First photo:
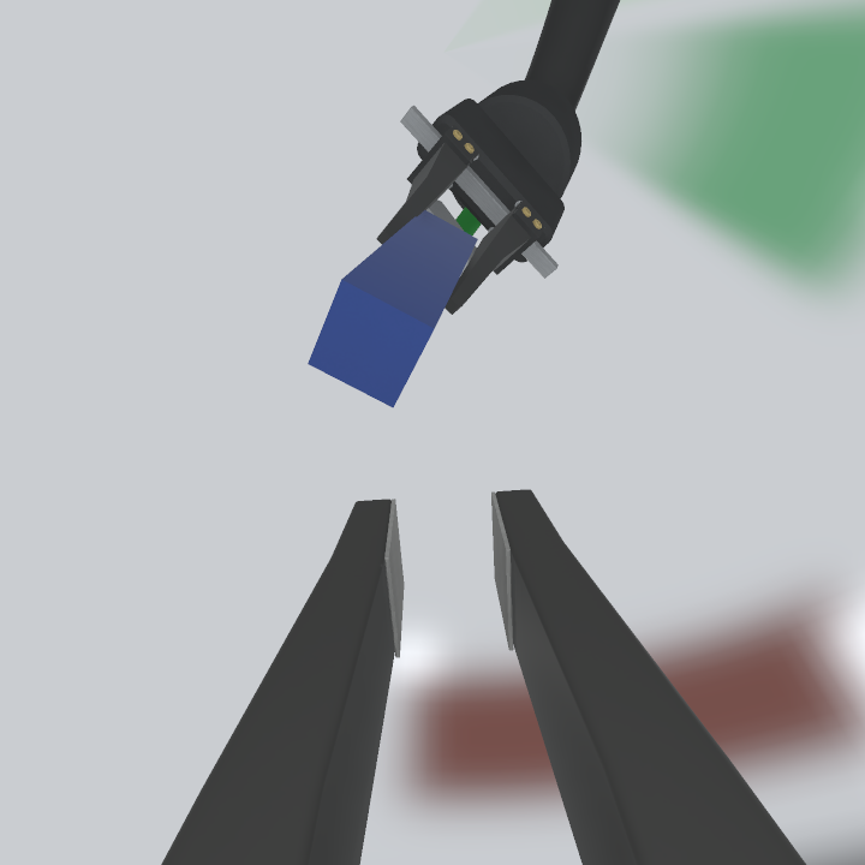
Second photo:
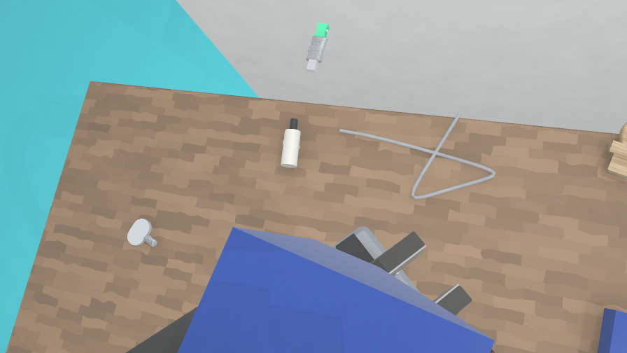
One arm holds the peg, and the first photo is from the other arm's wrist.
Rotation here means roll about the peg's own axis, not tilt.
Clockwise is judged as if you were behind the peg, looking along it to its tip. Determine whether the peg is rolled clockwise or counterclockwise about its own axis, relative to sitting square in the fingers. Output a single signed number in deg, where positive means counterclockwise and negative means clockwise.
-18

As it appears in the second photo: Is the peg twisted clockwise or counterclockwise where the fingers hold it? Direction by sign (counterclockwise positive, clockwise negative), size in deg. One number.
-18

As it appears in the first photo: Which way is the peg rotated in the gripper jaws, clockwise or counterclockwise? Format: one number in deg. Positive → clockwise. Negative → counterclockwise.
-18
